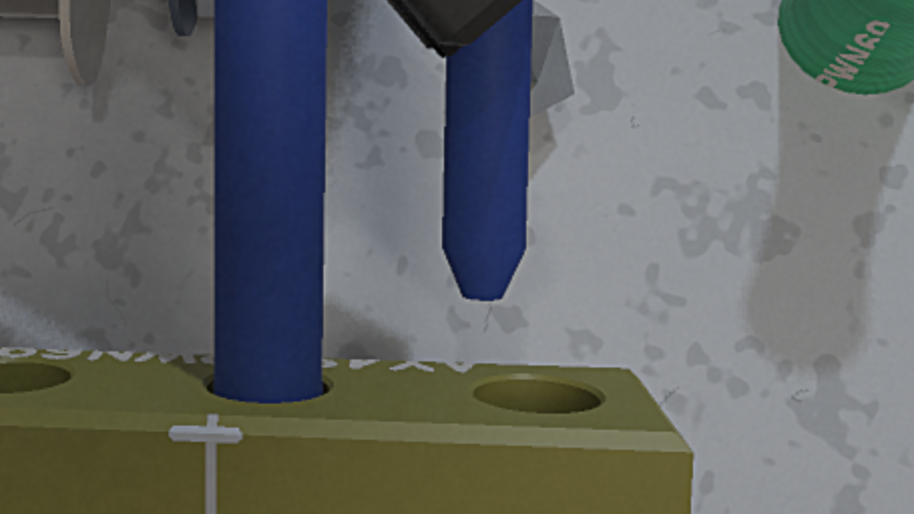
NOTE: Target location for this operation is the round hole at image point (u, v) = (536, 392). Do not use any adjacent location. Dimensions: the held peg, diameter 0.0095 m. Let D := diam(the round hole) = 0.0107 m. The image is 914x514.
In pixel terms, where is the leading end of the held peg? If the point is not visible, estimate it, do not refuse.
(482, 297)
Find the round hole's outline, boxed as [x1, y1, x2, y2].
[472, 375, 600, 412]
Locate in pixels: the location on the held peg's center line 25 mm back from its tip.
(487, 78)
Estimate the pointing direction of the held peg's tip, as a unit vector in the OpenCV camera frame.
[-0.01, 1.00, 0.10]
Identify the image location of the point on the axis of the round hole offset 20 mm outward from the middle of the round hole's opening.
(544, 159)
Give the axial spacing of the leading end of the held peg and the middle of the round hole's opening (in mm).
0 mm
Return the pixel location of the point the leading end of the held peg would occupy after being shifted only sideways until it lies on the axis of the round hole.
(536, 390)
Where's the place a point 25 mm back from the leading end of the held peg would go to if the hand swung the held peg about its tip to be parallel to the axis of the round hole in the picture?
(489, 78)
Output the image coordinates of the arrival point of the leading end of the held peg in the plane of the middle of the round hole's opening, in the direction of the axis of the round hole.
(482, 299)
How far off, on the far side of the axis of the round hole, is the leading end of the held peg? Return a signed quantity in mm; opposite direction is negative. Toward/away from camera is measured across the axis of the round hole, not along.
36
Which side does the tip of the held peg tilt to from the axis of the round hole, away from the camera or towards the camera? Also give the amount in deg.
Towards, 2°
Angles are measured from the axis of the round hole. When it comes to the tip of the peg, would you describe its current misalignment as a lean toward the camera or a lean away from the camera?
Toward
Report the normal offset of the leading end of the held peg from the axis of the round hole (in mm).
36 mm
